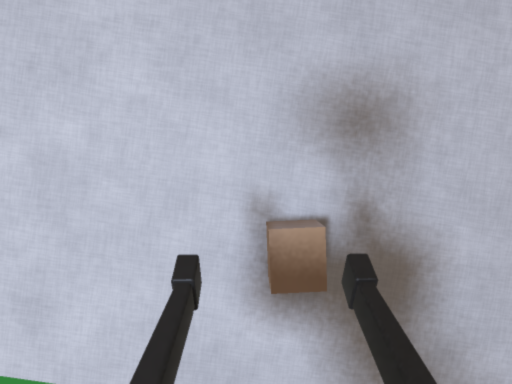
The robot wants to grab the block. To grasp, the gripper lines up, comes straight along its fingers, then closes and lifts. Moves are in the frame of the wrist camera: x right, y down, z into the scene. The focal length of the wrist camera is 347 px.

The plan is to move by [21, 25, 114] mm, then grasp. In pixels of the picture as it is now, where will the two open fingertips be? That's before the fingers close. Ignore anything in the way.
[251, 269] and [332, 268]

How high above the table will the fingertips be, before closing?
36 mm

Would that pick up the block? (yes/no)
yes
